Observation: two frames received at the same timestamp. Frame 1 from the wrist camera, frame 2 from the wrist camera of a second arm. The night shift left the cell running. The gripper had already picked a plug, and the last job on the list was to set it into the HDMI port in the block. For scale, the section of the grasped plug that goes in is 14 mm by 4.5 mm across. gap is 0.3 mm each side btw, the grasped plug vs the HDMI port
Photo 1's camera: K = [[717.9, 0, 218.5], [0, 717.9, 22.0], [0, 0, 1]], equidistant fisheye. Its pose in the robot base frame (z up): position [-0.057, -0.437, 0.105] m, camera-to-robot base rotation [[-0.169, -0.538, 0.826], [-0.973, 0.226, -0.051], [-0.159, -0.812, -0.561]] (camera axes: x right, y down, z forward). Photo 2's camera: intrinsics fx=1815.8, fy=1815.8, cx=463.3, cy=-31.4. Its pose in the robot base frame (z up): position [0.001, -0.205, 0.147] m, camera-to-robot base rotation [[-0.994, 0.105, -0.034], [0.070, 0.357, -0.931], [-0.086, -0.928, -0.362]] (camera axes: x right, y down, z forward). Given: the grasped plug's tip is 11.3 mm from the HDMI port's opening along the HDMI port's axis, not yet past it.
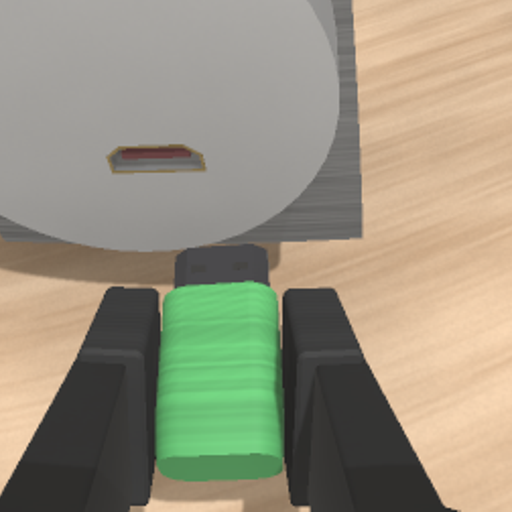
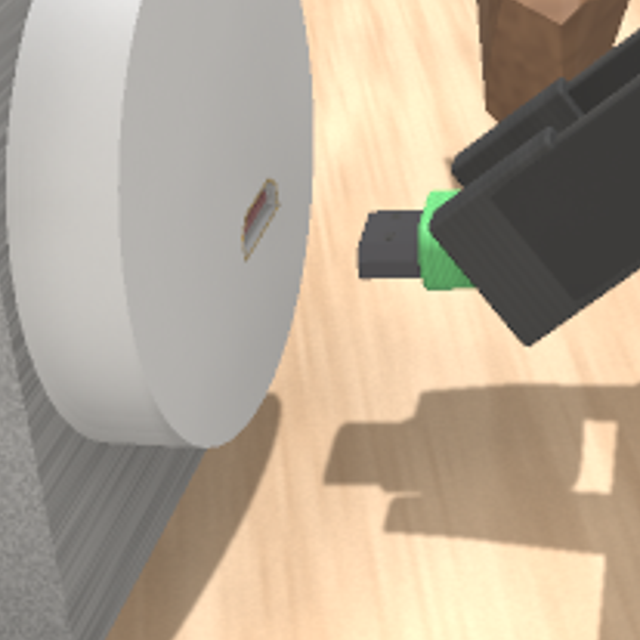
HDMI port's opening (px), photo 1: [154, 159]
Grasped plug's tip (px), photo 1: [221, 253]
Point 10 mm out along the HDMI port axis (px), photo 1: [143, 207]
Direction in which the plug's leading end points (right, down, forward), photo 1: [0.01, -0.57, 0.82]
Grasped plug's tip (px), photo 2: [364, 241]
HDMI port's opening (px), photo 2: [259, 214]
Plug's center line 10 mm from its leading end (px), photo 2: [433, 239]
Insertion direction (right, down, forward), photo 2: [-0.98, 0.01, 0.22]
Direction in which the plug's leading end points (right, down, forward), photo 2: [-0.99, 0.04, 0.13]
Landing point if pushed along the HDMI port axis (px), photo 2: [289, 239]
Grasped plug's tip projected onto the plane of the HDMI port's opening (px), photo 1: [228, 198]
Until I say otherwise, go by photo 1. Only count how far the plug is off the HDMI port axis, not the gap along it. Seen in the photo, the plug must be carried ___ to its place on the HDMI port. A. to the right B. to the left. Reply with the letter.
B
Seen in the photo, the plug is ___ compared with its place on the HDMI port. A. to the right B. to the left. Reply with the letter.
A
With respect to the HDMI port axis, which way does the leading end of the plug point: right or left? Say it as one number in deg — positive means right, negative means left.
-5
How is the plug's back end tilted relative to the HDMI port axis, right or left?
Right
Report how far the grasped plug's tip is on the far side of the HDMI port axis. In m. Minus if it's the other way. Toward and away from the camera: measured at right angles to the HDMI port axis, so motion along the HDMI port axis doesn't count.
0.0063
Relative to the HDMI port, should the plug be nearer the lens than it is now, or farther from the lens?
Nearer
